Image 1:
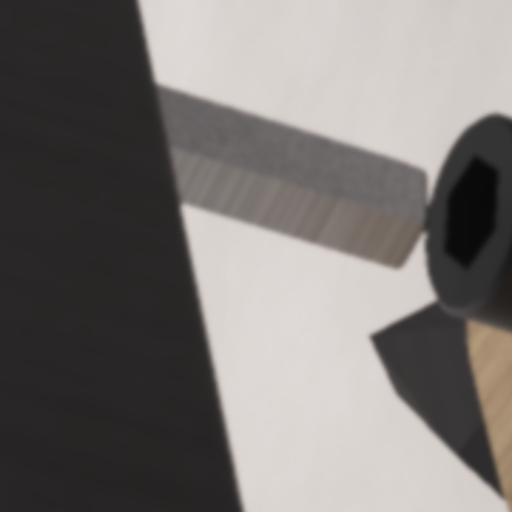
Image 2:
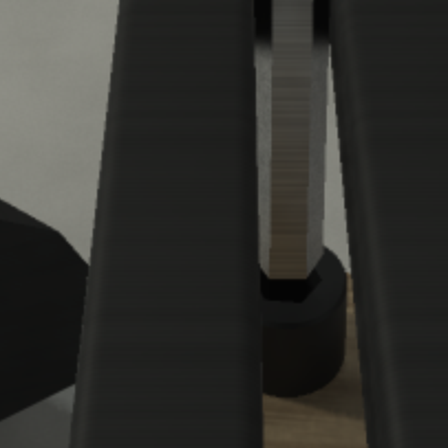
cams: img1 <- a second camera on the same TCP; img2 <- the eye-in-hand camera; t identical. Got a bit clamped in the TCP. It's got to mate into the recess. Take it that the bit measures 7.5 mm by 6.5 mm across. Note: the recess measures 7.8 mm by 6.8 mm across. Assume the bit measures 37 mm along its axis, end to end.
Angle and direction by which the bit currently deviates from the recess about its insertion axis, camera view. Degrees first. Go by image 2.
6° counterclockwise

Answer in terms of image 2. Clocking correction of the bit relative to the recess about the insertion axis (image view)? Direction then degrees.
CW 6 deg

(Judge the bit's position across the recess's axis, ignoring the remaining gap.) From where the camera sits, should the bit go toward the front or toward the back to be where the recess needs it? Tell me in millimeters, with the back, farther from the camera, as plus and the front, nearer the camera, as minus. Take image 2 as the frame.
+2.7 mm

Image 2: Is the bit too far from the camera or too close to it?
Too close to the camera, by 2.7 mm.

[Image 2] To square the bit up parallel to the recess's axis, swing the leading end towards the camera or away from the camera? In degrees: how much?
0 deg

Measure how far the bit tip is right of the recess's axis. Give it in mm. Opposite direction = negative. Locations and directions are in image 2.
0.1
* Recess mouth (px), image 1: (471, 211)
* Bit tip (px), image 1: (406, 216)
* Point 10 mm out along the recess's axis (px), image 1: (331, 168)
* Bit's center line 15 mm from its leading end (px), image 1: (191, 149)
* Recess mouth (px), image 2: (285, 277)
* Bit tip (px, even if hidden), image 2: (286, 257)
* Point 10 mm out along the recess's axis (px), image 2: (287, 203)
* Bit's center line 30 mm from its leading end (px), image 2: (290, 19)
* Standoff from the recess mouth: 5.3 mm
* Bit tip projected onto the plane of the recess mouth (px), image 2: (286, 296)
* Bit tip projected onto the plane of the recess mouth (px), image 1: (481, 239)
